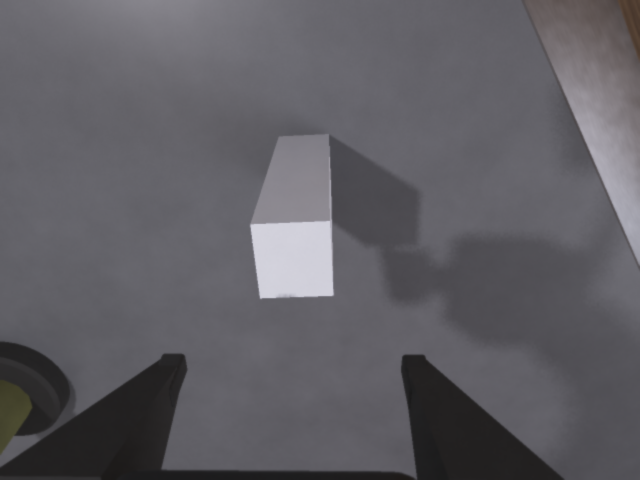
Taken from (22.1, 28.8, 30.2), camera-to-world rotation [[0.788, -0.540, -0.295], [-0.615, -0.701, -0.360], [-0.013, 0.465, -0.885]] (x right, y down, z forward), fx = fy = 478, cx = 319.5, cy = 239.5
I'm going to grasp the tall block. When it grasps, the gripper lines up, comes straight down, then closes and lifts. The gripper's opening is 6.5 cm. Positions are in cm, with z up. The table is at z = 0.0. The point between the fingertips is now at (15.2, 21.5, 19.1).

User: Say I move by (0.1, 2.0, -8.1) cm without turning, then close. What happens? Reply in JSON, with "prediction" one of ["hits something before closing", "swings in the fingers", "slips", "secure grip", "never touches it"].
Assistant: {"prediction": "secure grip"}

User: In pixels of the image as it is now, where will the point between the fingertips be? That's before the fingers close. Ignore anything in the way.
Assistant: (277, 206)

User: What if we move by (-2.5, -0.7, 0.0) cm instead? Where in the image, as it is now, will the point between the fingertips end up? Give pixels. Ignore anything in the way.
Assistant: (247, 411)

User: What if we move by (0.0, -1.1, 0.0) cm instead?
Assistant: (315, 382)

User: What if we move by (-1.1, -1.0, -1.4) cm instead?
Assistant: (289, 366)
